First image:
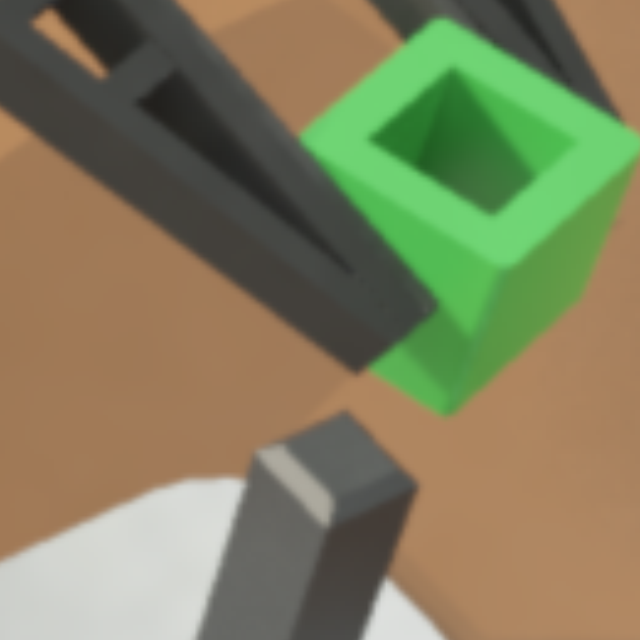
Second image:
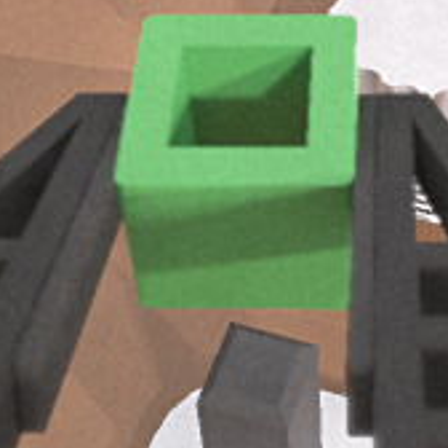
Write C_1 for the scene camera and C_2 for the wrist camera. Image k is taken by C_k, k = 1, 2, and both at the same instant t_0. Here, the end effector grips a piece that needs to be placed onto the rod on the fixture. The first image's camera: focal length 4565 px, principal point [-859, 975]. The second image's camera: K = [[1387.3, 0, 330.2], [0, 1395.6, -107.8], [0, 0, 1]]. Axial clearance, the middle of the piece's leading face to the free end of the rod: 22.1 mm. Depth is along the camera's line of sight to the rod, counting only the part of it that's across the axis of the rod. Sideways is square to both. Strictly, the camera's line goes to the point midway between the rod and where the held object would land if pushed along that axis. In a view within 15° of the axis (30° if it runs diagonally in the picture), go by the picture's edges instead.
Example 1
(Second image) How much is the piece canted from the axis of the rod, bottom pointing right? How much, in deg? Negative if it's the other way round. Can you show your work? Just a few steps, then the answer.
Bottom at [254, 220]
10 mm back along its center line: [247, 150]
If it were straight, that would be at [249, 151]
The difference has a component of 1.4 px left
At about 11.07 px/mm, that's 1.4 / 11.07 = 0.1 mm
Its upper end leans asin(0.1 / 10) = 1° that way, so its bottom points right
Answer: +1
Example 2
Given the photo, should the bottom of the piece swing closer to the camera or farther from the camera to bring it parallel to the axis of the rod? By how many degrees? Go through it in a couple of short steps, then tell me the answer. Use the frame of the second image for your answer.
Bottom at [254, 220]
10 mm back along its center line: [247, 150]
If it were straight, that would be at [249, 151]
The difference has a component of 1.4 px farther from the camera
At about 8.66 px/mm, that's 1.4 / 8.66 = 0.2 mm
Its upper end leans asin(0.2 / 10) = 1° that way, so its bottom points closer to the camera
Answer: farther, 1°
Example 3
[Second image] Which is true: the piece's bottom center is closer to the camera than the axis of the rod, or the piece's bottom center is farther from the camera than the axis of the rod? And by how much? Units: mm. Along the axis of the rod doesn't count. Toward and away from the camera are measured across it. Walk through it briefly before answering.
The second image: bottom at [254, 220], rod at [257, 366]
The first image: bottom at [415, 294], rod at [340, 456]
Let g be the gap along the axis, d the offset away from the second image's camera, and s the offset to the right in the second image
s ≈ 1.0 mm
In the second image it looks 13.0 mm out along the axis: 0.52 g + 0.85 d - 0.01 s = 13.0
In the first image it looks 14.2 mm out along the axis: 0.69 g - 0.17 d - 0.7 s = 14.2
Solving: g = 22.0 mm, d = 1.8 mm
Answer: farther, 1.8 mm
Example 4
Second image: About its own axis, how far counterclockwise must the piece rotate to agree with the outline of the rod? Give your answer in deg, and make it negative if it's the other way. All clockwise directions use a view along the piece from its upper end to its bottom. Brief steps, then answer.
Across its bottom, its midline runs from [151, 220] to [359, 220]
Matched to the rod, that would run from [159, 197] to [354, 244]
So it's rolled about 16° counterclockwise
Answer: -16
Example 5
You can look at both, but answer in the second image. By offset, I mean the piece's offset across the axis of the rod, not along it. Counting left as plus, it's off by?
-1.0 mm
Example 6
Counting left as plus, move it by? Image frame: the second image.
1.0 mm
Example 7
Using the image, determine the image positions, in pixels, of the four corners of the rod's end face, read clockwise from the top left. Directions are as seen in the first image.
[281, 445], [347, 414], [400, 468], [333, 500]
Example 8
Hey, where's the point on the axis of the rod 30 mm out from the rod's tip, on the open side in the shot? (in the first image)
[424, 209]
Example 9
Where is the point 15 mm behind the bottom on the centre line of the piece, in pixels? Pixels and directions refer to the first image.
[464, 162]
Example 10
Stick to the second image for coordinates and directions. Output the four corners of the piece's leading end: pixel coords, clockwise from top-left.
[164, 139], [360, 140], [357, 311], [137, 310]
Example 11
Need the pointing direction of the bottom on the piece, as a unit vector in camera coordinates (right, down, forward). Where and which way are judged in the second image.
[0.03, 0.78, 0.63]
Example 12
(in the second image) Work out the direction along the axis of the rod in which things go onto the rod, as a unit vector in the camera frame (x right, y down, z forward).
[0.02, 0.77, 0.64]
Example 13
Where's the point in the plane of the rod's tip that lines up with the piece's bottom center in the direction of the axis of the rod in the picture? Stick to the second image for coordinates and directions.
[265, 350]
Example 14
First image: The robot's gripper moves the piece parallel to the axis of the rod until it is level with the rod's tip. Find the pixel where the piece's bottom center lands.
[353, 472]
